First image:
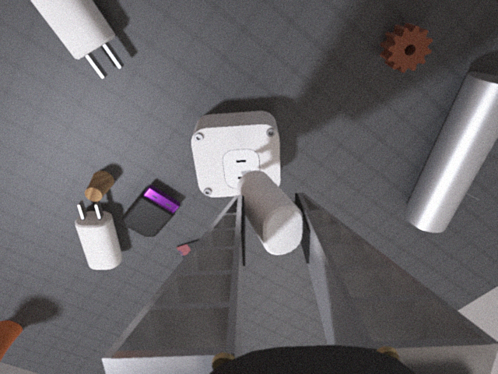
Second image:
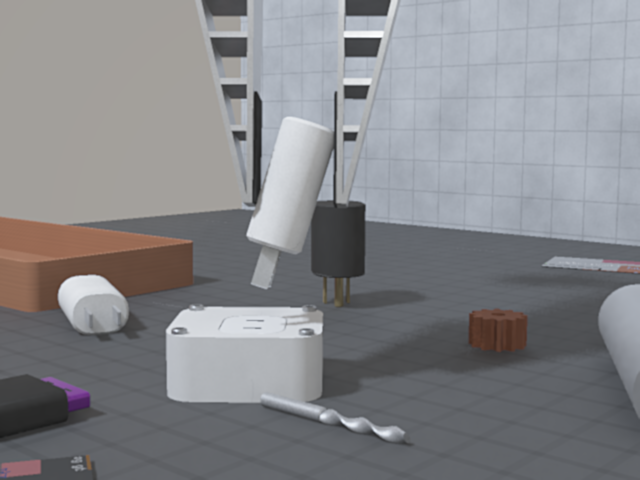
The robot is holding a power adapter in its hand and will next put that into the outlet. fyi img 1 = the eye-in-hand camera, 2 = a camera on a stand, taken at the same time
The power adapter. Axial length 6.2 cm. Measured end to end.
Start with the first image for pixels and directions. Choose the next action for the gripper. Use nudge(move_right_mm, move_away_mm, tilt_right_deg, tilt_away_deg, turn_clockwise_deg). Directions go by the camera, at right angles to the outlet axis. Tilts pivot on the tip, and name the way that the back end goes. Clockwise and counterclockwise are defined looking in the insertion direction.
nudge(-2.7, 0.4, -17, 8, -2)
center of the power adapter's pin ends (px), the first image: x=246, y=180
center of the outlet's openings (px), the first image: x=241, y=169
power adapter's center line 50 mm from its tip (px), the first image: x=275, y=219
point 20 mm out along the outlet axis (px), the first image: x=241, y=185
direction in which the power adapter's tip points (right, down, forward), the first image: [-0.30, -0.39, 0.87]
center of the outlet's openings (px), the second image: x=253, y=324
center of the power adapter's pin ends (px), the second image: x=260, y=285
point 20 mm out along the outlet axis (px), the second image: x=253, y=271
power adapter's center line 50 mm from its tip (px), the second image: x=301, y=157
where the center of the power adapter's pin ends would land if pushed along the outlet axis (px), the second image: x=261, y=324
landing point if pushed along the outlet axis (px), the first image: x=245, y=169
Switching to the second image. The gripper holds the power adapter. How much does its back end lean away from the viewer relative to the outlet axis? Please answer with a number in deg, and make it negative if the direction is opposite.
5
